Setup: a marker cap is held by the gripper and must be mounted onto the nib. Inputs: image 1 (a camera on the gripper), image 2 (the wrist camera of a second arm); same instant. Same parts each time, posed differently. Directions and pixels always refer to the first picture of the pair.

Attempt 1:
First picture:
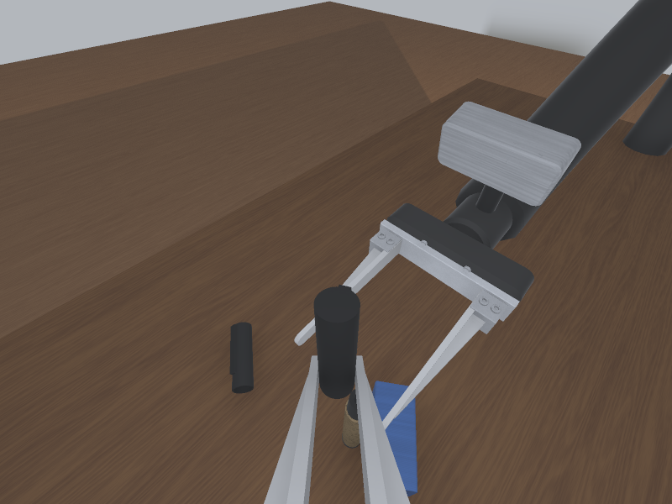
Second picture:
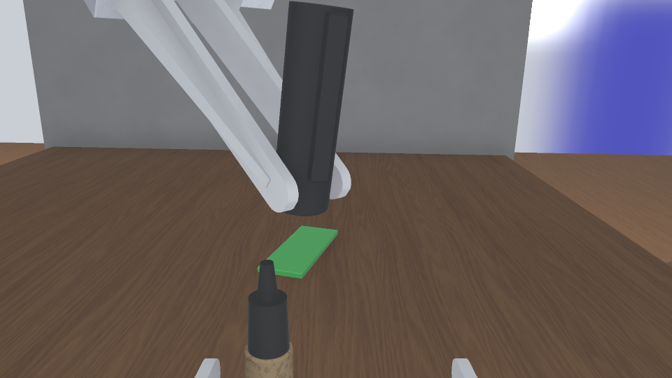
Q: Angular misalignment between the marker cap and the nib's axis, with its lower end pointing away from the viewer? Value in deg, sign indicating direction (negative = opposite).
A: -8

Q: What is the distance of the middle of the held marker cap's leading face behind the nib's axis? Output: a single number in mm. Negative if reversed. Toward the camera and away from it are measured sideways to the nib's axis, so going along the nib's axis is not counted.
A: -1.8

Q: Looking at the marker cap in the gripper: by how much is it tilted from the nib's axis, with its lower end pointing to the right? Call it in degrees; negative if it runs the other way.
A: +2
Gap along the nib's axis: 13.5 mm

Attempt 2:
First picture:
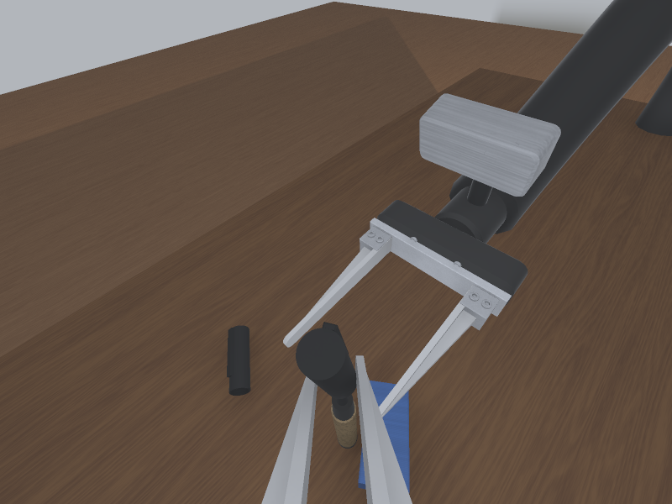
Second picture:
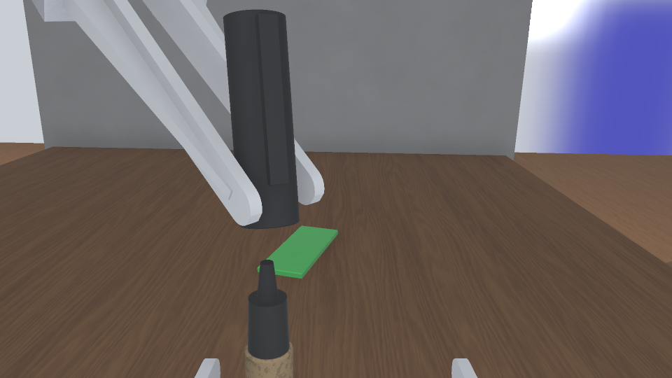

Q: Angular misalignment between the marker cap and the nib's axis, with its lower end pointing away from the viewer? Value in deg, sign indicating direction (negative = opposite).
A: +10

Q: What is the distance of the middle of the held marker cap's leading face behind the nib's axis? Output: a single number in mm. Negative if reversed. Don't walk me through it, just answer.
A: +1.7

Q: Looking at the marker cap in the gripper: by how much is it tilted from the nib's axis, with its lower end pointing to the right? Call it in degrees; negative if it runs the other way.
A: +5
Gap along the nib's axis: 11.2 mm
